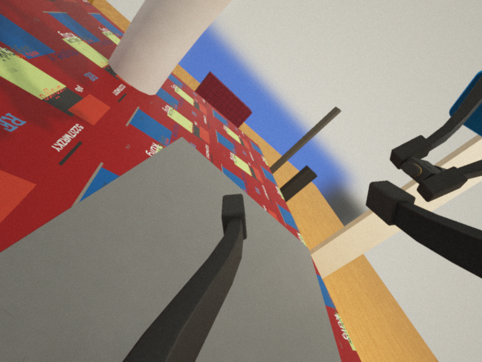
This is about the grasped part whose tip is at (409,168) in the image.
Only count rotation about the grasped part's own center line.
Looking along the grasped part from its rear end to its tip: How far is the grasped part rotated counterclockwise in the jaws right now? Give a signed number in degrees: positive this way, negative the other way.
-7.6
